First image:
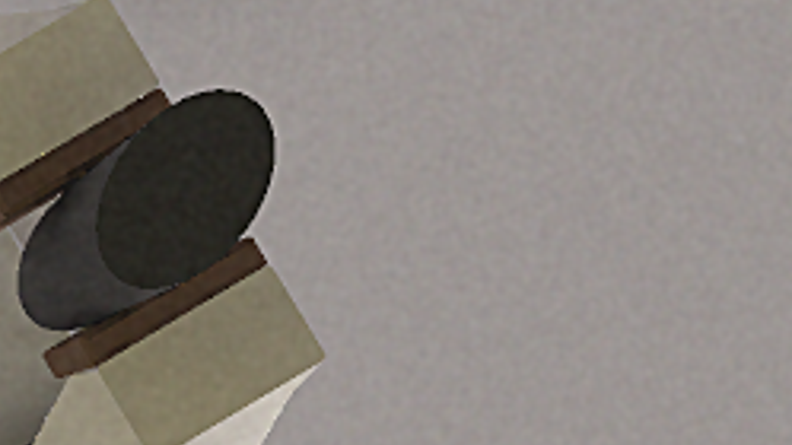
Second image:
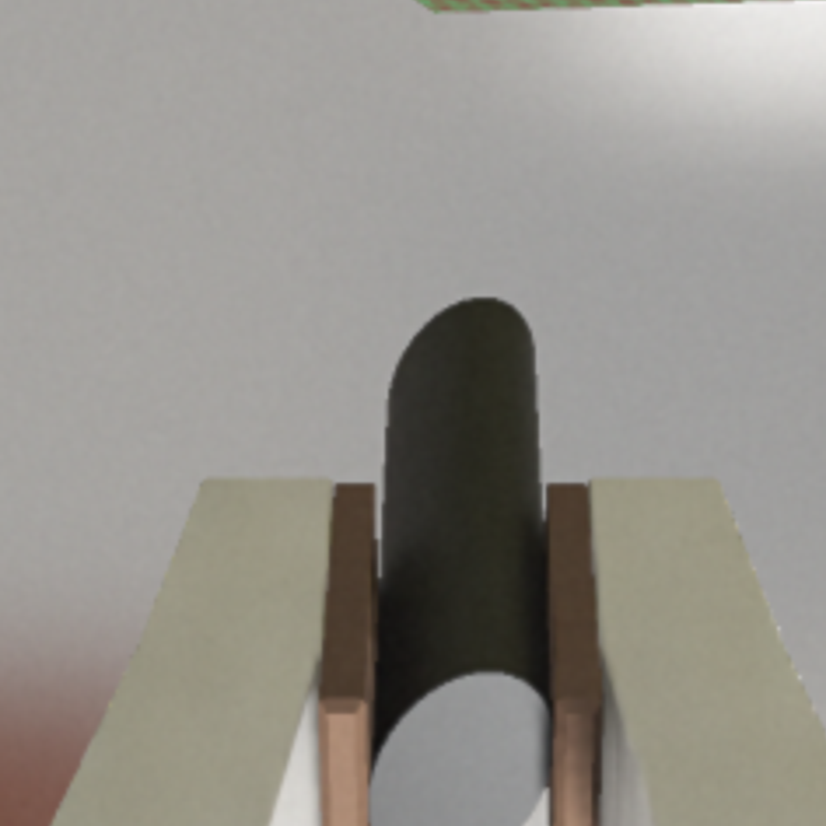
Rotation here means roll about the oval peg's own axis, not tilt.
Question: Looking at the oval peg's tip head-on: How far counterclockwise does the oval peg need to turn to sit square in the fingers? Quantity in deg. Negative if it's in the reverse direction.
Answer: -22
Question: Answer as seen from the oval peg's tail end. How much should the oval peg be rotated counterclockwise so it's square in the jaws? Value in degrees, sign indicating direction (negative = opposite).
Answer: 22
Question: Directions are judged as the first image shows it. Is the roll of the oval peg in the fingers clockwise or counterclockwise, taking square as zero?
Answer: Counterclockwise
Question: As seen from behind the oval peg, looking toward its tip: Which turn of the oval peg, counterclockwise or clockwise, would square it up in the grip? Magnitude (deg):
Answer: 22 degrees counterclockwise
